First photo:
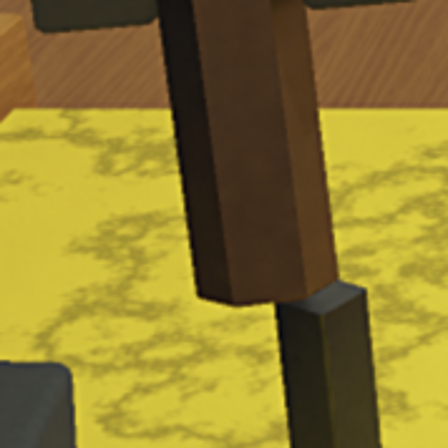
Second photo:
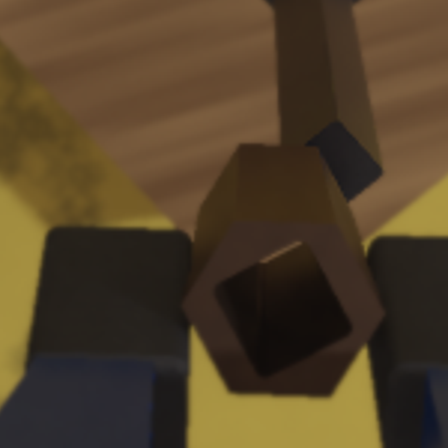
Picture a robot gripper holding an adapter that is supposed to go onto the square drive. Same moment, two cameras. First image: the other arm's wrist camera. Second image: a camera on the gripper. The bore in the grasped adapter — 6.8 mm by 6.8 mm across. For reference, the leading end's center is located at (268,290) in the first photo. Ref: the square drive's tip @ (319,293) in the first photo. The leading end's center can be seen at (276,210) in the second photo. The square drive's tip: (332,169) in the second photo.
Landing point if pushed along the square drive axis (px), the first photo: (271,314)
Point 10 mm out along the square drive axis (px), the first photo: (309,192)
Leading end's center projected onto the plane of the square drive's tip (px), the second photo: (275,200)
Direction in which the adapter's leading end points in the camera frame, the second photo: [0.05, -0.07, 1.00]
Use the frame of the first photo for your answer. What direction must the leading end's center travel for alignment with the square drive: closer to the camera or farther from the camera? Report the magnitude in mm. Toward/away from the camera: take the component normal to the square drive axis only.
3.1 mm farther
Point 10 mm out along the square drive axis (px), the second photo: (337,211)
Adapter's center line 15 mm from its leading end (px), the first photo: (246,123)
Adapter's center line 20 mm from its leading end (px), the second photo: (278,251)
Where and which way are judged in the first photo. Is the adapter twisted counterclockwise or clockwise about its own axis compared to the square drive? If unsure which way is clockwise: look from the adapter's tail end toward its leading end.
Clockwise
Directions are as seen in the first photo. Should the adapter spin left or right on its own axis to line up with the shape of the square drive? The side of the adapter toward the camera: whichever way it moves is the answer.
Right
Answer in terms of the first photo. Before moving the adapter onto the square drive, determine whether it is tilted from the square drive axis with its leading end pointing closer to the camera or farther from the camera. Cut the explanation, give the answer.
Closer
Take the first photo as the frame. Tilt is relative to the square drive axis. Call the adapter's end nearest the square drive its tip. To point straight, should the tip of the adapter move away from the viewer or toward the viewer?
away
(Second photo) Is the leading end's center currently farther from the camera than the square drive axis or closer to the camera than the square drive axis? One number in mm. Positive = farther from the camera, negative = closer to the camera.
+2.4
